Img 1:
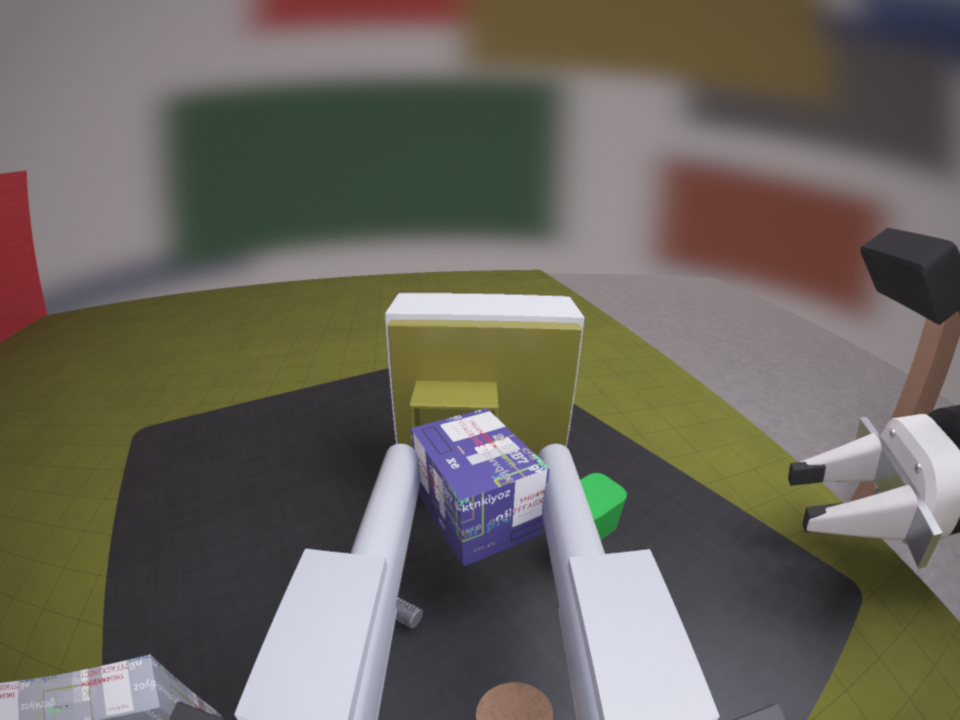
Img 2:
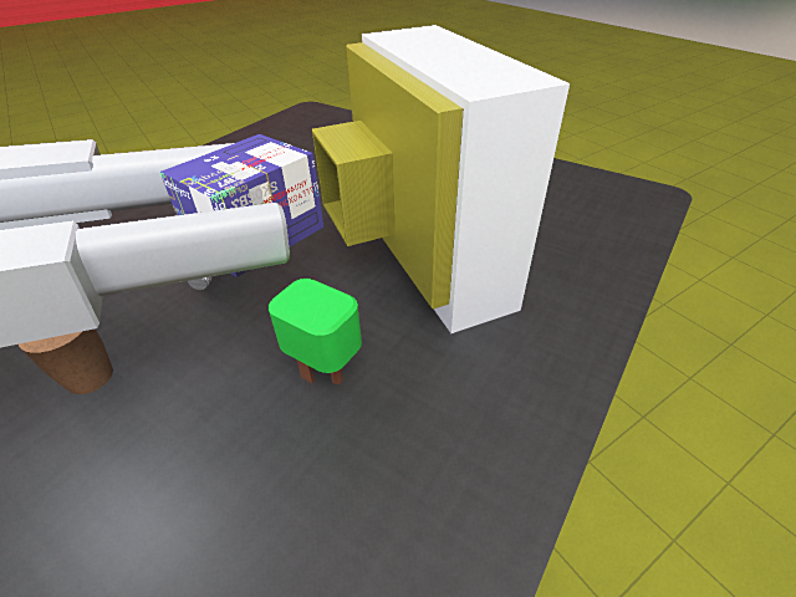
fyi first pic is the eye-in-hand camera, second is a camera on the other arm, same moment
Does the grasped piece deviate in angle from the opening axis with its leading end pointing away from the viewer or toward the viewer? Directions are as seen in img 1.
away

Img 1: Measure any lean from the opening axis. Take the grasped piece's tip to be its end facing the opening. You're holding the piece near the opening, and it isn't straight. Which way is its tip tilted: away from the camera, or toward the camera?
away

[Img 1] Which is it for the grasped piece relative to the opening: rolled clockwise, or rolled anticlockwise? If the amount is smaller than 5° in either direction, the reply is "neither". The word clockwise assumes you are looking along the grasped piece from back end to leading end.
neither

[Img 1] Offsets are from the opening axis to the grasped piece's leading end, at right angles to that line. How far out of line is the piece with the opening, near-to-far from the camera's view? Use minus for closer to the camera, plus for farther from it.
-6.8 mm

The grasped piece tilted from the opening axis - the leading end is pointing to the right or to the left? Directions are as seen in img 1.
left

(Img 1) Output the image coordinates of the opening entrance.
(454, 442)

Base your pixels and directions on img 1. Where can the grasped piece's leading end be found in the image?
(451, 451)

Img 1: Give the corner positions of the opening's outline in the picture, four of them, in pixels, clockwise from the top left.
(413, 408), (494, 410), (491, 472), (418, 470)

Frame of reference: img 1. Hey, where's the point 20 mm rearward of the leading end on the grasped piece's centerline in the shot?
(471, 477)

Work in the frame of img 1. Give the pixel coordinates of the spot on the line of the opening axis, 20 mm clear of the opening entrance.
(451, 468)

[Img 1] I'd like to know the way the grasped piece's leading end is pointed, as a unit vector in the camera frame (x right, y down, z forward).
[-0.46, -0.36, 0.81]

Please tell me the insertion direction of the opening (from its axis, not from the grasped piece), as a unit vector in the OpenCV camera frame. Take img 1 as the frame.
[0.00, -0.42, 0.91]

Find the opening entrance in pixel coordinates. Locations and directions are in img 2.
(329, 187)

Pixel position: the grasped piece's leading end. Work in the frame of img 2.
(292, 181)

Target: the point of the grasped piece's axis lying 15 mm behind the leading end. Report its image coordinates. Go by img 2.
(265, 193)

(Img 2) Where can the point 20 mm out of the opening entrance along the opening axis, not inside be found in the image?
(287, 196)

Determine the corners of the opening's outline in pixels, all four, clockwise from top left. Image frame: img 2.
(313, 134), (336, 166), (345, 241), (323, 204)

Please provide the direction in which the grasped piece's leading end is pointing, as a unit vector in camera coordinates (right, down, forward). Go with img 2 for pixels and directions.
[0.64, -0.51, 0.58]

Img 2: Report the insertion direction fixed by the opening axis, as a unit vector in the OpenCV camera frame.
[0.92, -0.28, 0.28]

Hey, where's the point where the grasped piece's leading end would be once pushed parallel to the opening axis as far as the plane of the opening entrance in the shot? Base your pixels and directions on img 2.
(327, 173)

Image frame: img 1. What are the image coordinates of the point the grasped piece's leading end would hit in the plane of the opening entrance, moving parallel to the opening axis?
(453, 430)

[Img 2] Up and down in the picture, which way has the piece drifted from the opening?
Up

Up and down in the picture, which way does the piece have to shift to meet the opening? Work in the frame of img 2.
Down

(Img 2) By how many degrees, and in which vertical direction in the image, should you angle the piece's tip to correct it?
11° down

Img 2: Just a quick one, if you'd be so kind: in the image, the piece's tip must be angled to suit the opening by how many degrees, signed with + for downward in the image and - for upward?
+11°
